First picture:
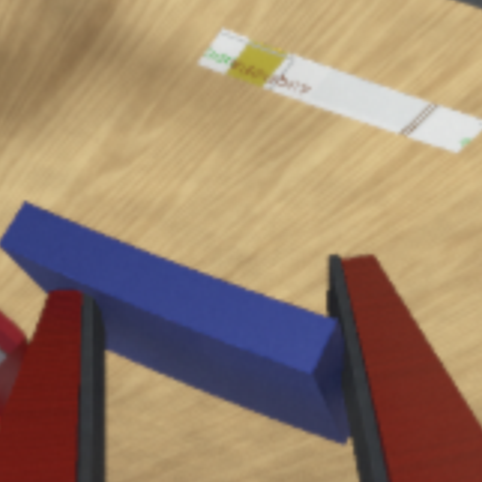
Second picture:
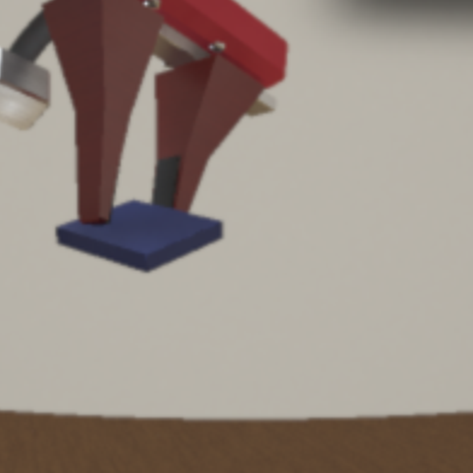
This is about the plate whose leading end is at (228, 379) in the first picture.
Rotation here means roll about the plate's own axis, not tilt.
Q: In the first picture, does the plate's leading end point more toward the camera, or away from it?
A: Away
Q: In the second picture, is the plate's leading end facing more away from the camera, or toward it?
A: Toward
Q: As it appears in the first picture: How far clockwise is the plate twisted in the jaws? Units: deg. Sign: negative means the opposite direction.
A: 32
